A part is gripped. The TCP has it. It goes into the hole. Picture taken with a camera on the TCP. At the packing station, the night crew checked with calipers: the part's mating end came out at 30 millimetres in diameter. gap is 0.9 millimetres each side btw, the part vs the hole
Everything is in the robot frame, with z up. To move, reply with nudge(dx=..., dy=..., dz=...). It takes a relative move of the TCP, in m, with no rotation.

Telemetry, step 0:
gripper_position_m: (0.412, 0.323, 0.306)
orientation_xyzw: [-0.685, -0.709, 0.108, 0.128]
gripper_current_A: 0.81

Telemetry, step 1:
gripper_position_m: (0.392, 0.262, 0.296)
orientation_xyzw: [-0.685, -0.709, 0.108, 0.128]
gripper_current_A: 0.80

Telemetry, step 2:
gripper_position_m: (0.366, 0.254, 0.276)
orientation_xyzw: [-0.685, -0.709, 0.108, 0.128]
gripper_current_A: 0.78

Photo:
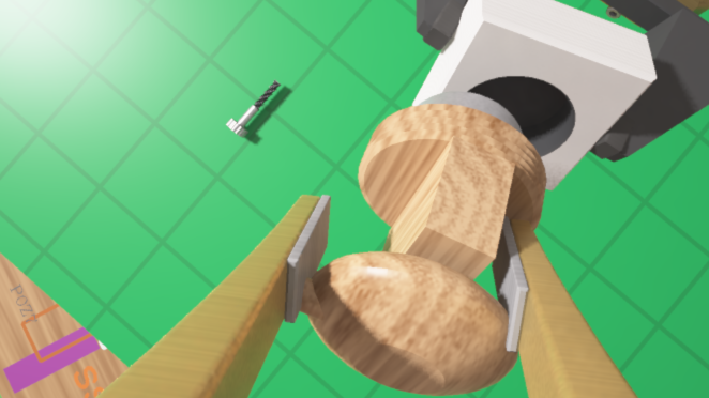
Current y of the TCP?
0.254
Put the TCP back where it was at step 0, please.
nudge(dx=0.046, dy=0.069, dz=0.030)
